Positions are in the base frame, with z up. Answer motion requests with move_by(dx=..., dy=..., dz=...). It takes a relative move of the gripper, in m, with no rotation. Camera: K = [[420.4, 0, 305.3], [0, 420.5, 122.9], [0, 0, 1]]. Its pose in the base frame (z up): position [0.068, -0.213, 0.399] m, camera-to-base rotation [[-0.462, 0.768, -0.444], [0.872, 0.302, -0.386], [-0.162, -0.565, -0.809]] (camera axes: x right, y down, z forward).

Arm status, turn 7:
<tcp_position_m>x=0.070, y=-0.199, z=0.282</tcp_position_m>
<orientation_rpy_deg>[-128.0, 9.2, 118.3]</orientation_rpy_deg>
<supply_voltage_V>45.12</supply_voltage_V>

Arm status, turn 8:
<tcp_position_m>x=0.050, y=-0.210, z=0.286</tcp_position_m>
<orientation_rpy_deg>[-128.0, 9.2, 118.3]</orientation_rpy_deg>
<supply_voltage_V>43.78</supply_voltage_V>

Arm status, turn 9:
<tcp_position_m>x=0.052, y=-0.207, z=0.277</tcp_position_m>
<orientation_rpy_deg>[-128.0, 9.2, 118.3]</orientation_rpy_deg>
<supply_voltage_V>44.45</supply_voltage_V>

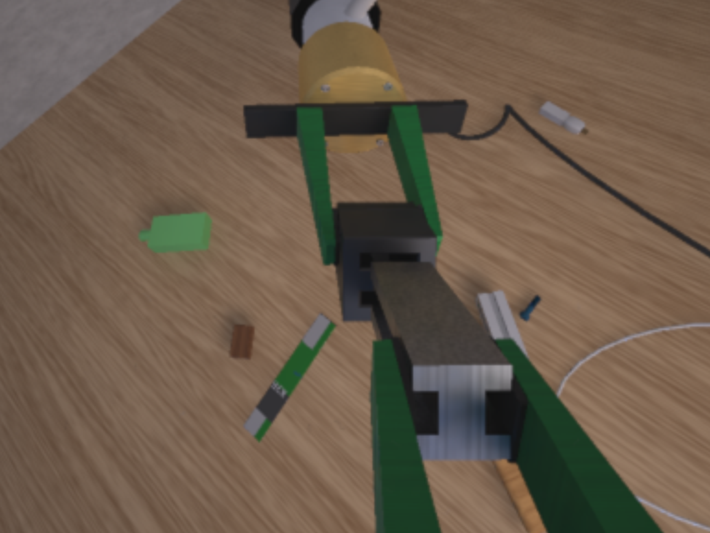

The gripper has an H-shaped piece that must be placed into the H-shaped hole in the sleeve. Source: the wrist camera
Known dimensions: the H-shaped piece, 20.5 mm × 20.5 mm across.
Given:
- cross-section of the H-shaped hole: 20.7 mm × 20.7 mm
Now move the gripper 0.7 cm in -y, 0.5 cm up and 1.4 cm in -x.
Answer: move_by(dx=-0.014, dy=-0.007, dz=0.005)

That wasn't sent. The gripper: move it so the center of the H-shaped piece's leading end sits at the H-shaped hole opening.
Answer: move_by(dx=-0.003, dy=-0.005, dz=-0.007)

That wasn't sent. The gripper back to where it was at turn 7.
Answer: move_by(dx=0.018, dy=0.008, dz=0.005)
